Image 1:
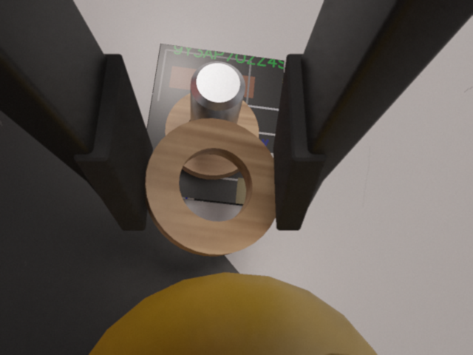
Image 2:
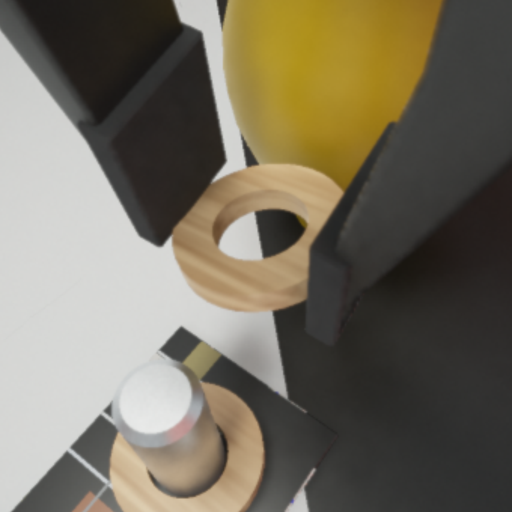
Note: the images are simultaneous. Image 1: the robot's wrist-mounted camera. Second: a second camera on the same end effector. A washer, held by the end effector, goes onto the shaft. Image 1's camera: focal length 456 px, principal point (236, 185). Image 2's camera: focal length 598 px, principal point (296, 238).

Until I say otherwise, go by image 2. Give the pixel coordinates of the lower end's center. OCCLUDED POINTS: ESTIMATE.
(265, 241)
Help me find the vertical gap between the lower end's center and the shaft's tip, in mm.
7.3 mm
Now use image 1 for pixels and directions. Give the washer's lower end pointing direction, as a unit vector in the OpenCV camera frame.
[-0.29, 0.23, 0.93]
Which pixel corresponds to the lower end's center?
(211, 189)
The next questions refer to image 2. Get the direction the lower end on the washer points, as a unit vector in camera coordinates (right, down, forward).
[0.15, 0.68, 0.72]
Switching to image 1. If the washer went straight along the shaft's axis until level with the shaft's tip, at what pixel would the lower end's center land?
(210, 196)
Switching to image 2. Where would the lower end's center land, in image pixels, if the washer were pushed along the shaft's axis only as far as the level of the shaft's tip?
(267, 260)
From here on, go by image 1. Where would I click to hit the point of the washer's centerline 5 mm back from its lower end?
(215, 184)
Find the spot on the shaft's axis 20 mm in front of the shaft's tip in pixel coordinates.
(222, 45)
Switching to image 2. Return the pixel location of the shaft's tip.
(155, 397)
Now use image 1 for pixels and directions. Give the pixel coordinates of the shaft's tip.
(218, 82)
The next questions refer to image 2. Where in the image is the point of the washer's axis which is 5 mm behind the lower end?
(260, 225)
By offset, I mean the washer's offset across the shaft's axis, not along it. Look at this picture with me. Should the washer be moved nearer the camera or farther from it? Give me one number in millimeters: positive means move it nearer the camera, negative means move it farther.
+23.4 mm
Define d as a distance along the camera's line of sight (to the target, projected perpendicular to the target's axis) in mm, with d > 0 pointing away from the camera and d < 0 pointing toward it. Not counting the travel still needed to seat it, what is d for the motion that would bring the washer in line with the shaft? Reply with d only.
-23.4
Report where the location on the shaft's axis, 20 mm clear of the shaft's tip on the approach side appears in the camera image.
(130, 352)
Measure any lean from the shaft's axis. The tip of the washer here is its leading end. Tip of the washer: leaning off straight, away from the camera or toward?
Toward
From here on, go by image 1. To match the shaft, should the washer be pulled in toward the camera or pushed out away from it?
Pushed out
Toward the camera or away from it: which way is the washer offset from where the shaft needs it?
Toward
